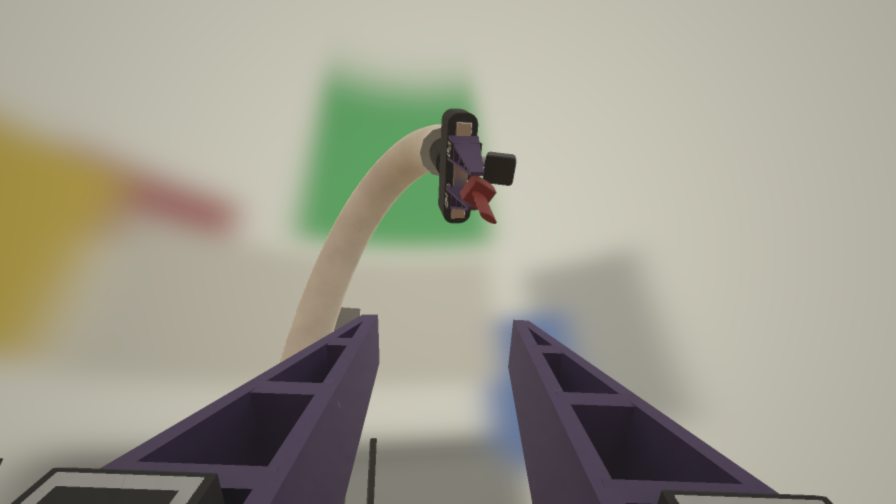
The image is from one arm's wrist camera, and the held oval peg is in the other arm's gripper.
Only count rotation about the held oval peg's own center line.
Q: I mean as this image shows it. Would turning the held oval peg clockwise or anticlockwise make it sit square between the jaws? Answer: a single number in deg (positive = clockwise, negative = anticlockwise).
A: -31
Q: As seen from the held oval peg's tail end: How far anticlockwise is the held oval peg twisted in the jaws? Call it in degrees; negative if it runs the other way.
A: 31
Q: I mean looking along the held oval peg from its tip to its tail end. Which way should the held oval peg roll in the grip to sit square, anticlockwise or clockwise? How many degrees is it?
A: 31° anticlockwise
